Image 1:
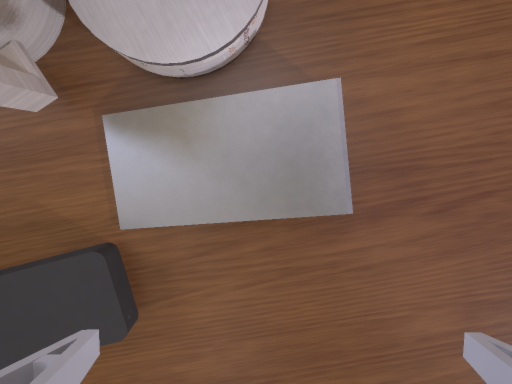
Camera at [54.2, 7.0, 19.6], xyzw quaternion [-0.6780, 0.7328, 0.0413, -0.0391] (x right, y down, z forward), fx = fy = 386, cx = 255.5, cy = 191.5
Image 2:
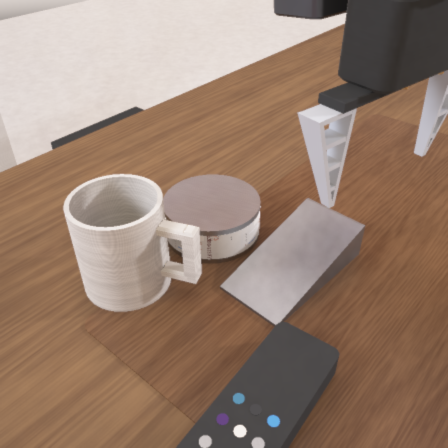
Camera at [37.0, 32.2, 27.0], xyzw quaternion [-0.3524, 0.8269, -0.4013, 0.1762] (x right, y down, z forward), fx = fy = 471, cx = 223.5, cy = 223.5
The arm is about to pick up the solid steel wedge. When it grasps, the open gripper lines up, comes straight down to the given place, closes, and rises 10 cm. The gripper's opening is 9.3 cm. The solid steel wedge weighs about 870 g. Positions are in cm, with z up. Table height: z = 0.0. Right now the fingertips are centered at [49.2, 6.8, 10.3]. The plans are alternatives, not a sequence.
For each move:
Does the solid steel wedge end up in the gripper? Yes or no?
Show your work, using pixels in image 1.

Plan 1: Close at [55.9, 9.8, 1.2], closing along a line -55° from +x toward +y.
Open fingertips: [120, 178] and [271, 51]
Their height above the table: 1.2 cm
Way in: clear.
The fingers overlap it by 0.7 cm from their tips.
They meet a corner or a slope.
That's too steep for friction to hold.
Answer: No

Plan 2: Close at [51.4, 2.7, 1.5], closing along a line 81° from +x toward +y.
Open fingertips: [253, 191] and [448, 208]
Their height above the table: 1.5 cm
Way in: a finger hits the solid steel wedge at [254, 185].
Answer: No
